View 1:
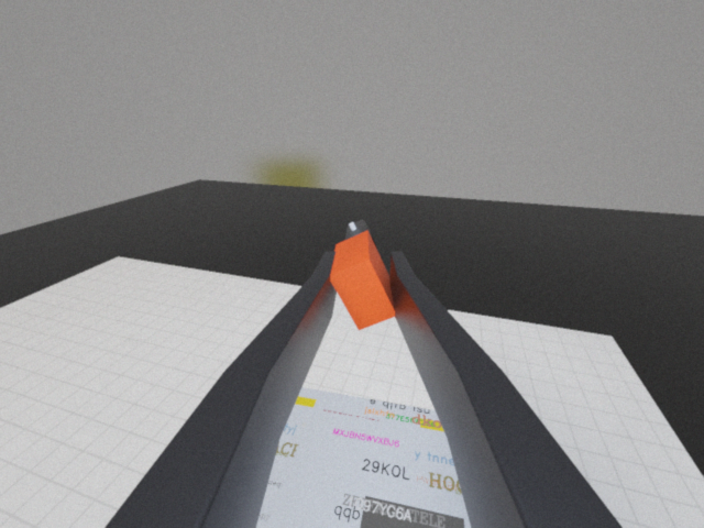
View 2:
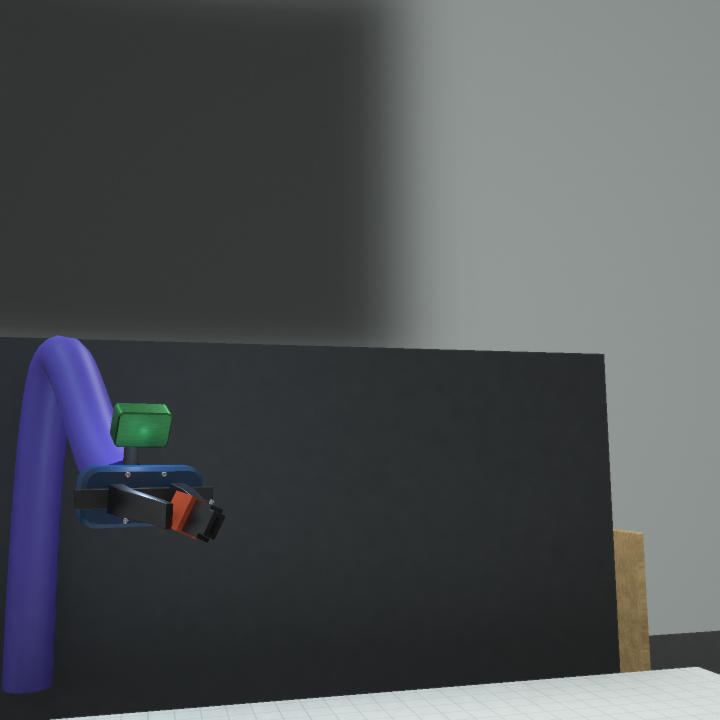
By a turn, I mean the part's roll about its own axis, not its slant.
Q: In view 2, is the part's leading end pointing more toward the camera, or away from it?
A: Toward

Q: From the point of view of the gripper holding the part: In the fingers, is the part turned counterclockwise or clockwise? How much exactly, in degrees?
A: Counterclockwise, 25°

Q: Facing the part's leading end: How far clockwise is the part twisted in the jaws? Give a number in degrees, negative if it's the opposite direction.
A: 25

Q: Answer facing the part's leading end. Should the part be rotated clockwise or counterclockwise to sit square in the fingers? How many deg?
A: Counterclockwise, 25°

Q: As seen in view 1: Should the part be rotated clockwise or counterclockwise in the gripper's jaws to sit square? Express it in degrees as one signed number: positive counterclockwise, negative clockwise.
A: -25
